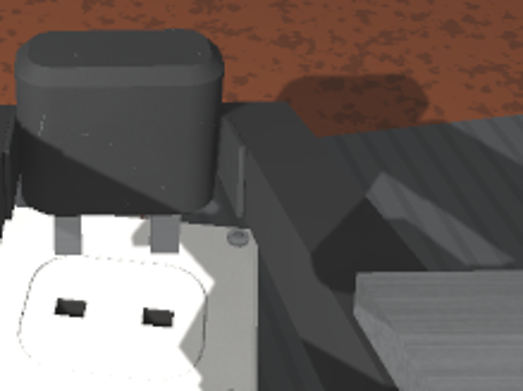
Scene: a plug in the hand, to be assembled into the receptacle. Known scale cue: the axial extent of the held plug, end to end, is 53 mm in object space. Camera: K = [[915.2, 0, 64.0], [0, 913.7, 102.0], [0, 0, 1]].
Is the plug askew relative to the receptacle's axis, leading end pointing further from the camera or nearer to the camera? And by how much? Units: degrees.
5° nearer
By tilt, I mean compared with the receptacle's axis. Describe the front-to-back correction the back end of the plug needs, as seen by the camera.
Leaning toward the camera
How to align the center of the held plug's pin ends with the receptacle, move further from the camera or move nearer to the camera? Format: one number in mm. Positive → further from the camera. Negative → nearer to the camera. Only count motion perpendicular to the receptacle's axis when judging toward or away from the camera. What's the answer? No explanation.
+3
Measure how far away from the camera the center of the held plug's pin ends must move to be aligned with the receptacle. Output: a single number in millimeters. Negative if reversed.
+3
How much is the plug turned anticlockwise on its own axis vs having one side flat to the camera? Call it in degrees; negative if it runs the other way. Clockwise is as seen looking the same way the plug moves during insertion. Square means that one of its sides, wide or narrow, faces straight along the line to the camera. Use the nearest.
+3
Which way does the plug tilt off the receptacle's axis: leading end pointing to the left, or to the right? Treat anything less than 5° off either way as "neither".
neither
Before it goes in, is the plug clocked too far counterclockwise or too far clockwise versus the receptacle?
counterclockwise
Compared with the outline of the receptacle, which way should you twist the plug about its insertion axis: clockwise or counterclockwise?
Twist it clockwise.
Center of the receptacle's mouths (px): (113, 312)
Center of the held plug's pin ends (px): (116, 250)
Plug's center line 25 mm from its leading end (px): (117, 162)
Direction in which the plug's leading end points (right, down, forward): [0.02, 0.84, 0.54]
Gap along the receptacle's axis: 26 mm
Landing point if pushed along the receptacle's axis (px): (116, 322)
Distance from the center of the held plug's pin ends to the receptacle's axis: 3 mm
